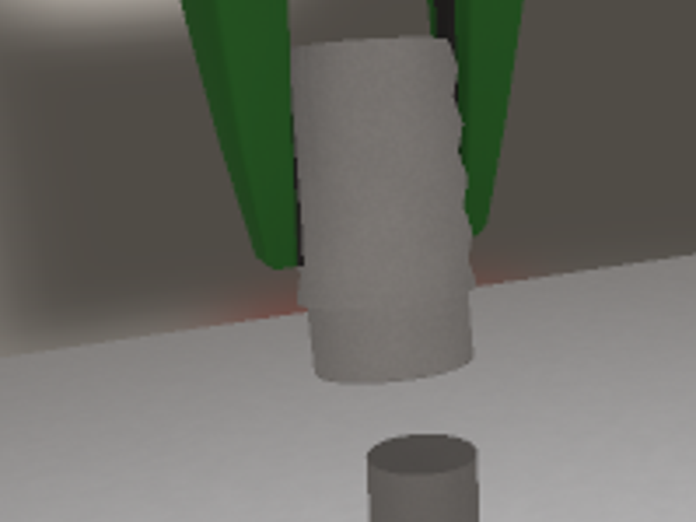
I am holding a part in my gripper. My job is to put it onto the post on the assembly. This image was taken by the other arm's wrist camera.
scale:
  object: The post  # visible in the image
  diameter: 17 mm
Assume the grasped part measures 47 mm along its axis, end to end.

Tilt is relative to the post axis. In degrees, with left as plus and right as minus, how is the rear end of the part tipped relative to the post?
+4°
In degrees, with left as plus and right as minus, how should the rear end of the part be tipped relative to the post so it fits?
-4°
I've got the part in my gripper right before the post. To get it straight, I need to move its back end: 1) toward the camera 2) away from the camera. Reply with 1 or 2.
1
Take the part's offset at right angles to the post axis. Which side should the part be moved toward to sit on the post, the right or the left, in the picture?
right
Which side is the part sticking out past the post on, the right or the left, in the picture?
left
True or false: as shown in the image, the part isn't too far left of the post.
False
